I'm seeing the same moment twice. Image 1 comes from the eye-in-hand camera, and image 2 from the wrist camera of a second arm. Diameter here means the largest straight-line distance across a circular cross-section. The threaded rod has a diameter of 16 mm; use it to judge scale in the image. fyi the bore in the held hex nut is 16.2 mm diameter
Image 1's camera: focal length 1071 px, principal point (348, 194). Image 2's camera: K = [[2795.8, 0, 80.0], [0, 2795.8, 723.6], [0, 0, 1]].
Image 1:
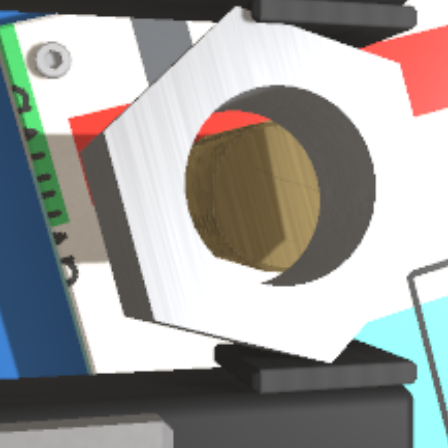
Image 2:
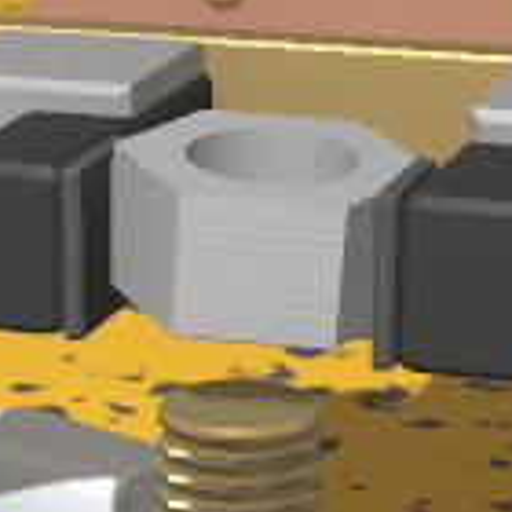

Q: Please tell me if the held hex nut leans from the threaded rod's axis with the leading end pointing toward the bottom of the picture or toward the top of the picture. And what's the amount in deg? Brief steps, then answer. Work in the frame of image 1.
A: Leading end at (237, 198)
10 mm back along its center line: (270, 188)
If it were straight, that would be at (265, 198)
The difference has a component of 9.8 px toward the top of the picture
At about 12.03 px/mm, that's 9.8 / 12.03 = 0.8 mm
Its rear end leans asin(0.8 / 10) = 5° that way, so its leading end points toward the bottom of the picture
Final answer: down, 5°
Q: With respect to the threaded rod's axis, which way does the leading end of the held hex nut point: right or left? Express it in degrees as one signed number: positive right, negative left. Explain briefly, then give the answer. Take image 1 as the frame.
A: Leading end at (237, 198)
10 mm back along its center line: (270, 188)
If it were straight, that would be at (265, 198)
The difference has a component of 5.4 px right
At about 11.61 px/mm, that's 5.4 / 11.61 = 0.5 mm
Its rear end leans asin(0.5 / 10) = 3° that way, so its leading end points left
Final answer: -3
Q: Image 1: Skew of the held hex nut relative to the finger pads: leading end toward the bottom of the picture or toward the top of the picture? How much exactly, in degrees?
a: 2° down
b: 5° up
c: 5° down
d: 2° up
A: c
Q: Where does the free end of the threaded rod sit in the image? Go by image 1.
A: (287, 195)
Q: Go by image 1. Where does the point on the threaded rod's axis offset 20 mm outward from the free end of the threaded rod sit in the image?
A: (352, 196)
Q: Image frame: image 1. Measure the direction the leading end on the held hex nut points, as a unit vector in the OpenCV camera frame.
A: [-0.37, 0.08, 0.93]
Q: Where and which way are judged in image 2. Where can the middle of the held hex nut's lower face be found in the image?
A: (261, 295)
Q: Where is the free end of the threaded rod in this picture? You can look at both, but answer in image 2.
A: (239, 403)
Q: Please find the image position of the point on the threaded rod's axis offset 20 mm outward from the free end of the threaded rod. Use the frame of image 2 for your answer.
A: (240, 192)
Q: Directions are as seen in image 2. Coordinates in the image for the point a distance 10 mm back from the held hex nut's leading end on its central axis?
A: (269, 193)
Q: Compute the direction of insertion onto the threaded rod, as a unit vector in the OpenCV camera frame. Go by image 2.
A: [0.02, 0.90, 0.43]
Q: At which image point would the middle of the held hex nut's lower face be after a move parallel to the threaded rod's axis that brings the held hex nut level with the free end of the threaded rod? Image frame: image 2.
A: (260, 379)
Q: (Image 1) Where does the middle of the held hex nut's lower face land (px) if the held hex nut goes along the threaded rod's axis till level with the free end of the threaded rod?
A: (218, 198)
